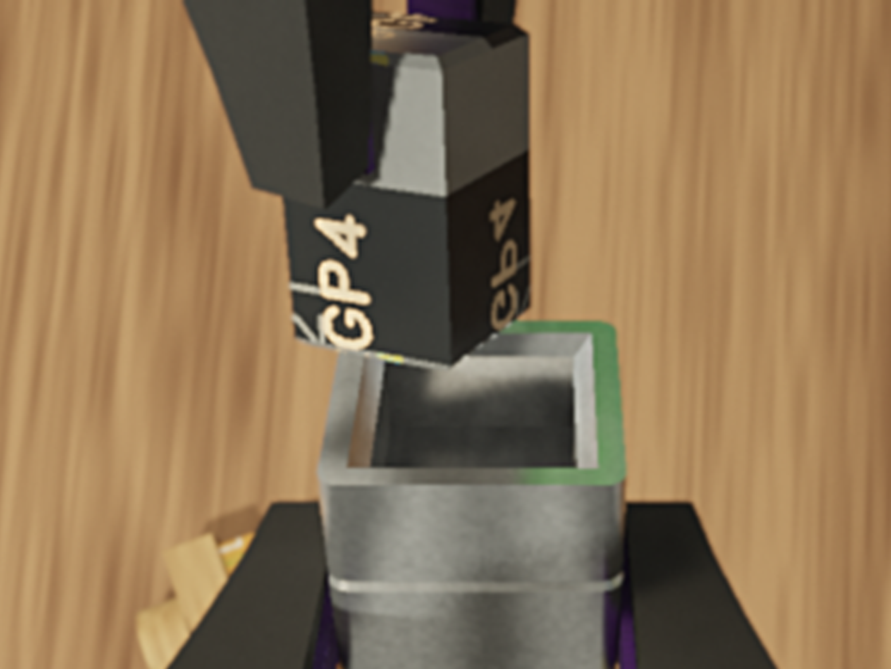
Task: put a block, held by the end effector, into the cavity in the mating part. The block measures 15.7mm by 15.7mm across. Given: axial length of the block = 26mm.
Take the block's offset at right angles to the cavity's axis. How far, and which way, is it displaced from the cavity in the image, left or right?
5.2 mm left

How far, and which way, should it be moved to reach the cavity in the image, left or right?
5.2 mm right

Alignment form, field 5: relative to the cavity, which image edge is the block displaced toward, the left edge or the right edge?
Left edge

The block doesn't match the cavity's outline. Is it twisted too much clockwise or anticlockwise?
clockwise

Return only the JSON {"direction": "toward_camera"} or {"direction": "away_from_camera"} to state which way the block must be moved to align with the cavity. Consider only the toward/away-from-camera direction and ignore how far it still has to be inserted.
{"direction": "toward_camera"}

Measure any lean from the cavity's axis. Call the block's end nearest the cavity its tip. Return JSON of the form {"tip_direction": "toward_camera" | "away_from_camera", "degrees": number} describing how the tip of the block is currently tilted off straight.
{"tip_direction": "toward_camera", "degrees": 10}

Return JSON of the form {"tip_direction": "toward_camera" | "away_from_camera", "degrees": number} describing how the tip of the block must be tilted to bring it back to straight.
{"tip_direction": "away_from_camera", "degrees": 10}

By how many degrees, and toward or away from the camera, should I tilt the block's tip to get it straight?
10 degrees, away from the camera.
